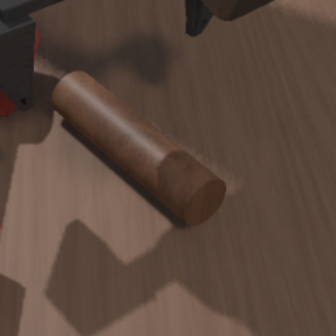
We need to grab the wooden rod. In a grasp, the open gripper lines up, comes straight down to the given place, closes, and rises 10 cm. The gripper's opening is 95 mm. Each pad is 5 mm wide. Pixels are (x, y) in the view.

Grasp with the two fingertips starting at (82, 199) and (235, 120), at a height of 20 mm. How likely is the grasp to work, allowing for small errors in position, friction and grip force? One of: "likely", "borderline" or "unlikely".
borderline
